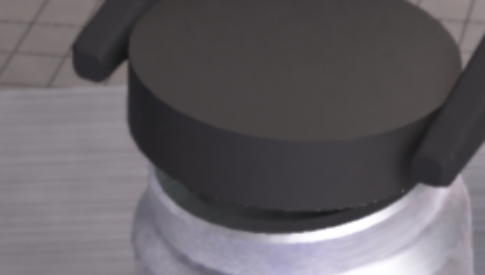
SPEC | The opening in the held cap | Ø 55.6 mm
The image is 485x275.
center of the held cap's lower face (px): (292, 118)
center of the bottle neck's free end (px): (295, 146)
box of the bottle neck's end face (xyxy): [153, 68, 436, 234]
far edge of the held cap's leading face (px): (284, 37)
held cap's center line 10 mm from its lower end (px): (295, 70)
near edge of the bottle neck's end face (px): (303, 233)
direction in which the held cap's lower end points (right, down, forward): [-0.10, 0.88, 0.46]
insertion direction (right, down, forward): [0.03, 0.86, 0.51]
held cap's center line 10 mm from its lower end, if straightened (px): (288, 72)
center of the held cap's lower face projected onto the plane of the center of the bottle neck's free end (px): (294, 147)

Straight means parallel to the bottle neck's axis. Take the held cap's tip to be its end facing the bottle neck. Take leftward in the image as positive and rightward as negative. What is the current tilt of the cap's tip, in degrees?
8°

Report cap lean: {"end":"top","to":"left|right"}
{"end":"top","to":"right"}

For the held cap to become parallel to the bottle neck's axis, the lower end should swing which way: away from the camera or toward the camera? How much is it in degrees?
2 degrees away
